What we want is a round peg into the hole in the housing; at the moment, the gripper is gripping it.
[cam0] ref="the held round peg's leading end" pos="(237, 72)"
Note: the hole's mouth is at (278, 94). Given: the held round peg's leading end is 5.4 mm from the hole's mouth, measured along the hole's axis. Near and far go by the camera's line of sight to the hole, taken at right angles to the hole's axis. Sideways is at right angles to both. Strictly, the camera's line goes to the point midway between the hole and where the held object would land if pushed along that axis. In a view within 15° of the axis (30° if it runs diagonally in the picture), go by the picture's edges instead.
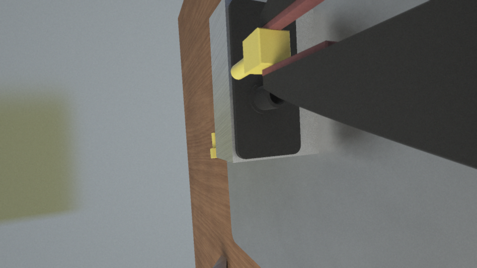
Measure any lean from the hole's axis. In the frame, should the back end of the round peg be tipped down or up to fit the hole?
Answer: down
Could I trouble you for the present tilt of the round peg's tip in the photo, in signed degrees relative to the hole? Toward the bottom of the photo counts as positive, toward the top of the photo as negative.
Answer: +1.7°
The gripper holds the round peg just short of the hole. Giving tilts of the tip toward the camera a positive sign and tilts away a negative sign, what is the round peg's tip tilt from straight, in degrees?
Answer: -1.5°
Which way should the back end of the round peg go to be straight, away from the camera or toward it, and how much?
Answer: Away from the camera, 1.5 degrees.
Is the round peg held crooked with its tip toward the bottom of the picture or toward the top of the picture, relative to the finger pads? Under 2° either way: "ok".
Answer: ok
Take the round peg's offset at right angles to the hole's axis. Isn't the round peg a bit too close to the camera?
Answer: Yes
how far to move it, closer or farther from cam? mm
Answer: farther, 21.2 mm
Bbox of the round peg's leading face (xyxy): [230, 64, 244, 79]
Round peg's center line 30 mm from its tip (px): (264, 53)
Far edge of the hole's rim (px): (285, 91)
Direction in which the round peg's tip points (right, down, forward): [-0.35, 0.00, 0.94]
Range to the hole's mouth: 14.4 cm
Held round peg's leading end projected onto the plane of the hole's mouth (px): (233, 74)
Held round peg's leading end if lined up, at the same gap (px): (283, 93)
